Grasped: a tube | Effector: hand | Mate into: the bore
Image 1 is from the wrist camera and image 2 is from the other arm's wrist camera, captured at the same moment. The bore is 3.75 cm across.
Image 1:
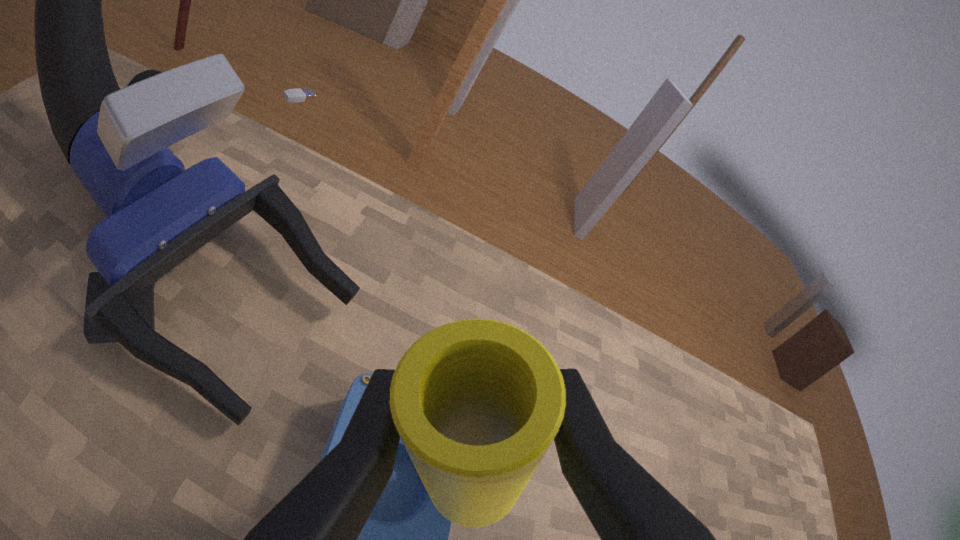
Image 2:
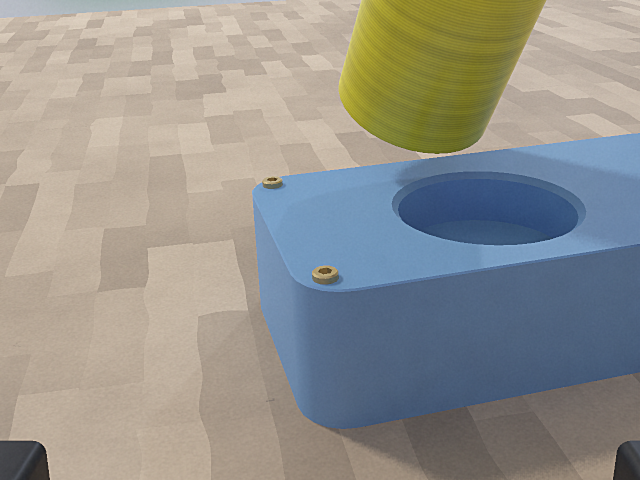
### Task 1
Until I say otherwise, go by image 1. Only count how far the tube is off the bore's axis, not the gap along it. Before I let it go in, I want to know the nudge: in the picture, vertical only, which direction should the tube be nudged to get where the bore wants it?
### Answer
Up
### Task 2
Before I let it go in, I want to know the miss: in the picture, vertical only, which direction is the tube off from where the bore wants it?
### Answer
Down
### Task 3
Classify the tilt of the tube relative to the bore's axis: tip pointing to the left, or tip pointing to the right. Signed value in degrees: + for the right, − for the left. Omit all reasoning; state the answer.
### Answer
26
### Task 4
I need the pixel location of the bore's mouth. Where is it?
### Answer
(386, 478)
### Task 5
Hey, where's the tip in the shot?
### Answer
(474, 484)
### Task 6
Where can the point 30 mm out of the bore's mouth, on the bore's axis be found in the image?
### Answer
(410, 460)
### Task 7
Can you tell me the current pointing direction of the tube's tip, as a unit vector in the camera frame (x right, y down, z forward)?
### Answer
[0.00, 0.66, 0.75]
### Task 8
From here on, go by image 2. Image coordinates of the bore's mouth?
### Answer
(486, 204)
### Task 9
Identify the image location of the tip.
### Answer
(413, 101)
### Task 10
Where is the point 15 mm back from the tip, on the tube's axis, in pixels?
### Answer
(432, 49)
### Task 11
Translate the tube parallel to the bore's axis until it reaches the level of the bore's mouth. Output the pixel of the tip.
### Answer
(412, 158)
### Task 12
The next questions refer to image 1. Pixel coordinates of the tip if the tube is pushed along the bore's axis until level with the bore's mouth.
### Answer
(459, 492)
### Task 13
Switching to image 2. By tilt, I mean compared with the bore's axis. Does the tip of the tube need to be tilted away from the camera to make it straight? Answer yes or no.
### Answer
no
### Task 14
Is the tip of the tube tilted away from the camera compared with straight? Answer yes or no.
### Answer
yes
